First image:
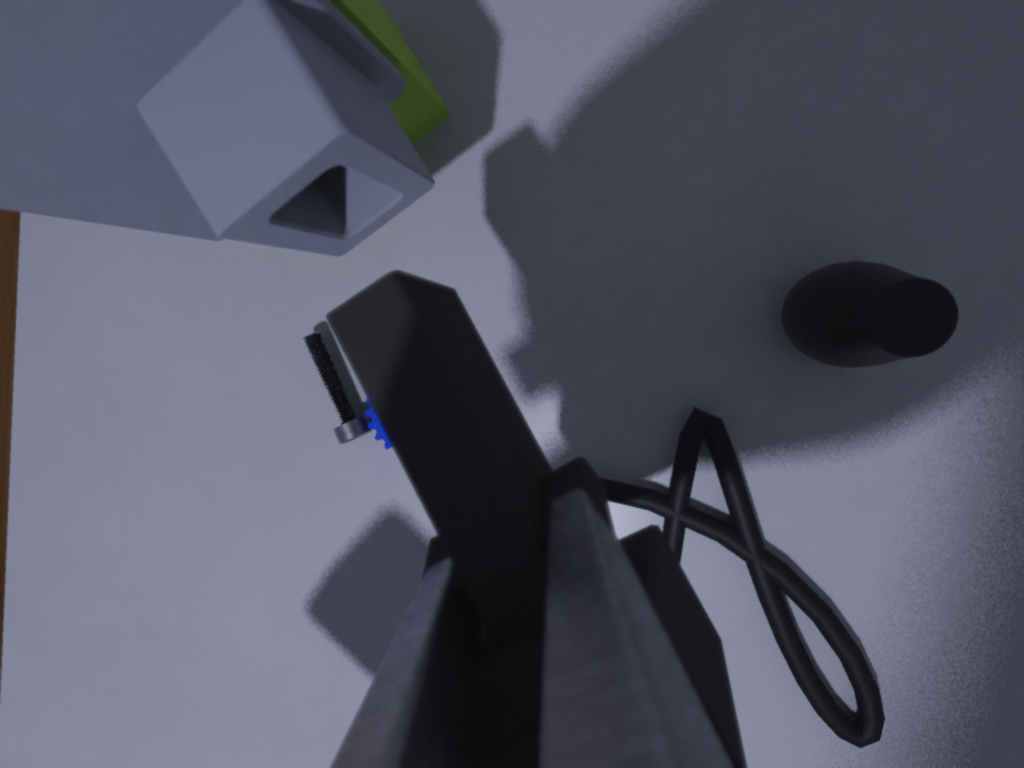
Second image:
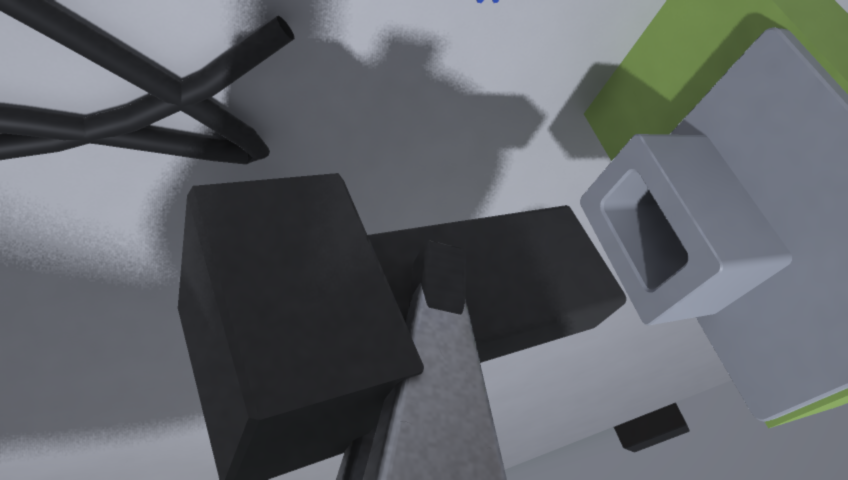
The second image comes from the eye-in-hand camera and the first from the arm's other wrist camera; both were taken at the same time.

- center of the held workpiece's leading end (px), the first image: (397, 302)
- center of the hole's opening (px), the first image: (342, 207)
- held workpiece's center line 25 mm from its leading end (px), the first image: (461, 424)
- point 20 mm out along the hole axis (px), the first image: (397, 295)
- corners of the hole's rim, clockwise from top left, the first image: (267, 220), (335, 164), (403, 196), (348, 238)
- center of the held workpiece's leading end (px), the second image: (578, 266)
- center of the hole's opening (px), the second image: (640, 230)
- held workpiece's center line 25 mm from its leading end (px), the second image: (495, 285)
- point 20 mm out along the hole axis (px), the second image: (579, 234)
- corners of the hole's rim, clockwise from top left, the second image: (633, 167), (689, 259), (648, 293), (599, 205)
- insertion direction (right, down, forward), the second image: [0.90, -0.07, 0.43]
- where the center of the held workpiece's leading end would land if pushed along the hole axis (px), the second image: (649, 258)
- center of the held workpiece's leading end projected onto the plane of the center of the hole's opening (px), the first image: (330, 194)
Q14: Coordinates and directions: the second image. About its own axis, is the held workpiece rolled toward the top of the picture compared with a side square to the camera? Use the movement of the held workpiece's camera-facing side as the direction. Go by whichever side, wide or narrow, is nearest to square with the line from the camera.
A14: yes
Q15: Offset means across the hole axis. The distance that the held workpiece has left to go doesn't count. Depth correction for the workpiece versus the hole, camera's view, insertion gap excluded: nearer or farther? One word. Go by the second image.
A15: farther
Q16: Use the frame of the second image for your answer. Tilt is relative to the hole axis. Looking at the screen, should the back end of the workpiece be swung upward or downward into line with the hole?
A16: upward
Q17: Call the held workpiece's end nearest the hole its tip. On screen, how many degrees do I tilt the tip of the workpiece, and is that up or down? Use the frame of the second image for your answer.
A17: 5°, down
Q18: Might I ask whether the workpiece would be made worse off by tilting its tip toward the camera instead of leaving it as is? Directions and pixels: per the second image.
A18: No
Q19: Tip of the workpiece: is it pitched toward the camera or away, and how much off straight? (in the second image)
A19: Away, 5°
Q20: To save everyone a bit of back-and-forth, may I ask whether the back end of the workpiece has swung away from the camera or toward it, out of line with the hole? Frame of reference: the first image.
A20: Toward
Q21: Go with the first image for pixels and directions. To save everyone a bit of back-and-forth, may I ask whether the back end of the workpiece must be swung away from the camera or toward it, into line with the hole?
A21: Away
